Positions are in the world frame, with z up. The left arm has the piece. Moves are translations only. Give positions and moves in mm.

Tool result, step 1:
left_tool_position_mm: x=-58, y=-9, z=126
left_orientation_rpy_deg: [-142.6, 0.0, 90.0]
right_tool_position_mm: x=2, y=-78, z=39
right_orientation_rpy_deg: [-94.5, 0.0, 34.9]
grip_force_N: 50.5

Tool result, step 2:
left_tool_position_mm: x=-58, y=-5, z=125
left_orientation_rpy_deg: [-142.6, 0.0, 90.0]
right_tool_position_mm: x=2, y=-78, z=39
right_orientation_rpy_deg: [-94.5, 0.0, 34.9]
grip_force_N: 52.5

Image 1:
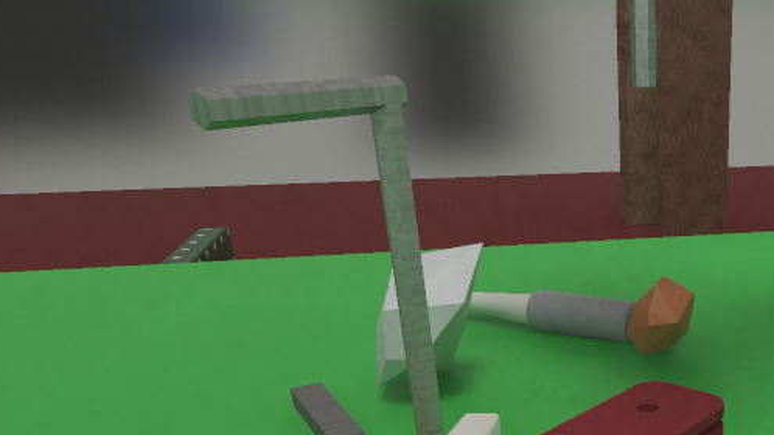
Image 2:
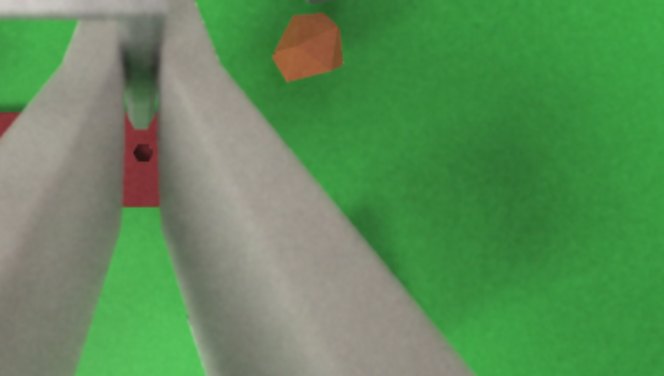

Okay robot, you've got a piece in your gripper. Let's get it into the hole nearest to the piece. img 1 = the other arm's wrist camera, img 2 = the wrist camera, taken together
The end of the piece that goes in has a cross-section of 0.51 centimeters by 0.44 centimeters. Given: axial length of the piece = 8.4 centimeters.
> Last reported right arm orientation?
[-94.5, 0.0, 34.9]
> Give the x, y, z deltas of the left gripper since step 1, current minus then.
x=0, y=4, z=-1
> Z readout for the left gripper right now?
125
